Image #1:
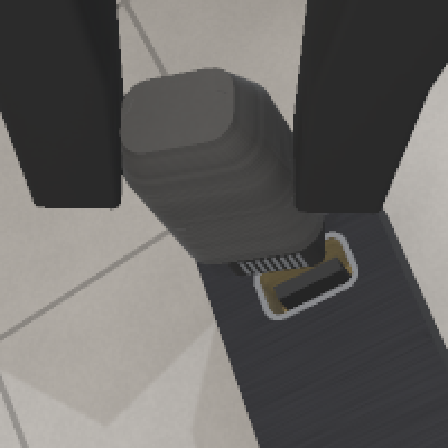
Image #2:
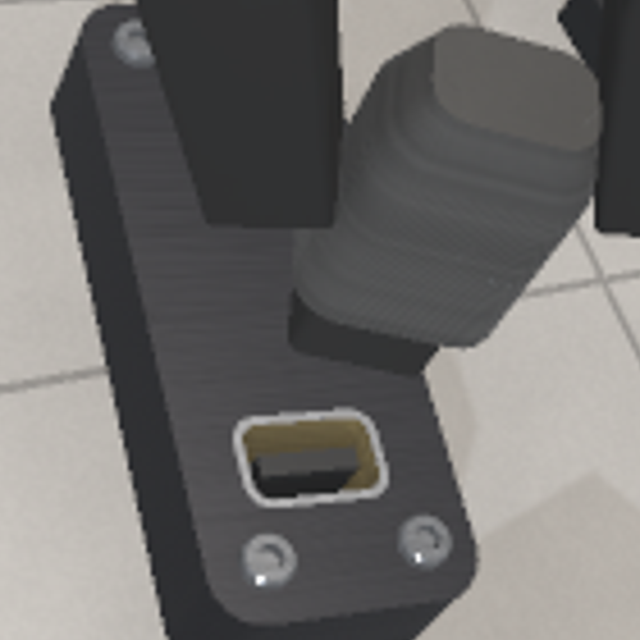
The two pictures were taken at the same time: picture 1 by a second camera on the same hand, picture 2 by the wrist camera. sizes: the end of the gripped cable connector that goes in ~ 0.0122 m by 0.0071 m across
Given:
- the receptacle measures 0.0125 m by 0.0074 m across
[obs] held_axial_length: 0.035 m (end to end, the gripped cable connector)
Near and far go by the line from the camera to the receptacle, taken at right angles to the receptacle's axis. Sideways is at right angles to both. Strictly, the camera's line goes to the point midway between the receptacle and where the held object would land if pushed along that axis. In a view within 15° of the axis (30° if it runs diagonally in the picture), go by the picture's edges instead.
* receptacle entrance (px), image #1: [305, 276]
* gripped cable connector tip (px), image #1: [278, 246]
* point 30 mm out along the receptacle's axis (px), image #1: [223, 179]
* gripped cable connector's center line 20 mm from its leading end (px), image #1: [224, 174]
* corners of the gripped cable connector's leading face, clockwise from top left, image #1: [233, 227], [324, 213], [326, 265], [232, 278]
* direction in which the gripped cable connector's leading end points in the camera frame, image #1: [0.34, 0.48, 0.81]
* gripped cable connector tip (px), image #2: [357, 331]
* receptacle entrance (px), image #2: [311, 457]
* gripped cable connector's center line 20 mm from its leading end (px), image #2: [441, 202]
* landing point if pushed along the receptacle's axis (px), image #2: [291, 421]
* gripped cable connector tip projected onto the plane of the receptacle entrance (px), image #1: [321, 295]
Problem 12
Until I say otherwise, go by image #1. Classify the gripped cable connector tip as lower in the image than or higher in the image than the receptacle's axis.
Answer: lower
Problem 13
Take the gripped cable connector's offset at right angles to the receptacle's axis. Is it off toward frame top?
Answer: No
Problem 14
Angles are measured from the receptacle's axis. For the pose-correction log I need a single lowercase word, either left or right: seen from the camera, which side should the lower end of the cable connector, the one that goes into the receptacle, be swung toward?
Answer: right
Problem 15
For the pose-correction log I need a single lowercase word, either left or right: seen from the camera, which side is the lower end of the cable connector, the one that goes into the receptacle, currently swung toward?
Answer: left
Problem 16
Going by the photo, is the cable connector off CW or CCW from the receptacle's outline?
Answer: It's off 19° CW.
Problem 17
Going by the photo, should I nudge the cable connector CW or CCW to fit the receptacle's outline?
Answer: Nudge it 19° CCW.
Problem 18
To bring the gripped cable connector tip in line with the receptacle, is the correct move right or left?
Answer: left
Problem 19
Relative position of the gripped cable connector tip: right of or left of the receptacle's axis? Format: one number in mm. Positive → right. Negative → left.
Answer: +2
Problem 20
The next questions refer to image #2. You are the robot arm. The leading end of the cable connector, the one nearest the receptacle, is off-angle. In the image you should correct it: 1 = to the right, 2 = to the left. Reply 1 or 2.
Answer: 2
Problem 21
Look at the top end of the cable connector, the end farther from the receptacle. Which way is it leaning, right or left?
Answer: Left
